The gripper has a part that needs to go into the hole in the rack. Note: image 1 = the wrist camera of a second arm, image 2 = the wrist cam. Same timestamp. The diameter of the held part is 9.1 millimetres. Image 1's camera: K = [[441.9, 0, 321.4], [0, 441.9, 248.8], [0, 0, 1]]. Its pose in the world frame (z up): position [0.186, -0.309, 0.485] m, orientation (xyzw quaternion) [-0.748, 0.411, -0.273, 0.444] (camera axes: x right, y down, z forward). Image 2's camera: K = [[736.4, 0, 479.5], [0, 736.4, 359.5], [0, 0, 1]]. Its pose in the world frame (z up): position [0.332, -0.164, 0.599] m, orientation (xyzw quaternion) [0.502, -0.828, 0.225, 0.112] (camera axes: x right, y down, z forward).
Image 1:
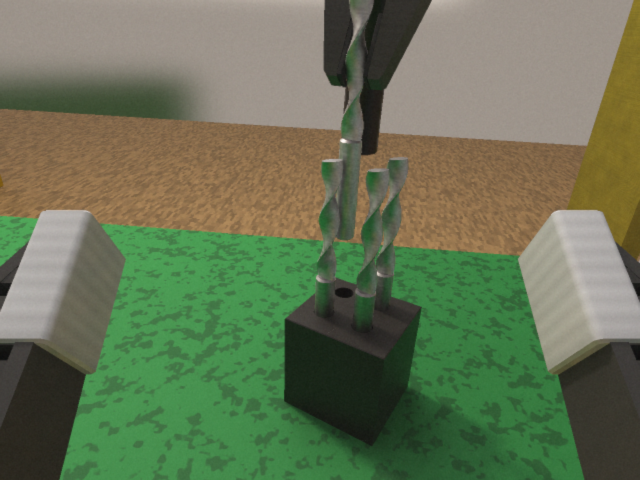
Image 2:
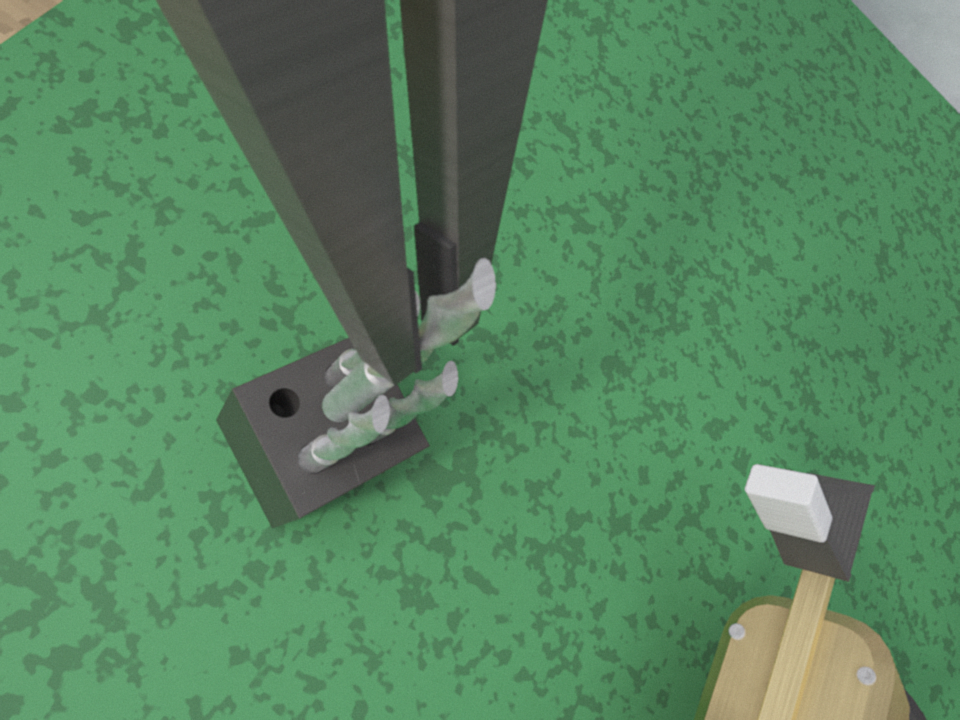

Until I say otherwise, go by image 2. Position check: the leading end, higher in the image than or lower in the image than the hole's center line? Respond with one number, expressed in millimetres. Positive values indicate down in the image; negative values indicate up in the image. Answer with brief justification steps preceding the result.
Leading end at (337,406), hole at (284,402)
Gap along the axis ≈ 37.2 mm
Pushed straight in, it lands at (310,430)
Its miss has a component of 24.9 px down in the image
Scale that way ≈ 3.04 px/mm
Offset = 24.9 / 3.04 = 8.2 mm
Answer: 8.2

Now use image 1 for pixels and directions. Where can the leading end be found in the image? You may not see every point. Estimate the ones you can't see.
(343,236)

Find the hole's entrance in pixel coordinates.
(344,292)

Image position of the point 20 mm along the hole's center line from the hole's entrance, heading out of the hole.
(346,258)

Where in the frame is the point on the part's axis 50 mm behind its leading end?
(352,124)

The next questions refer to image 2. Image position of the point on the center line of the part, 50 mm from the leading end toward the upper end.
(393,360)

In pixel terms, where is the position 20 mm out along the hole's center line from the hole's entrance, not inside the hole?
(296,388)

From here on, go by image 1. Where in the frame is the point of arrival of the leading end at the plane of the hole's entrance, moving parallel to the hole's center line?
(338,305)
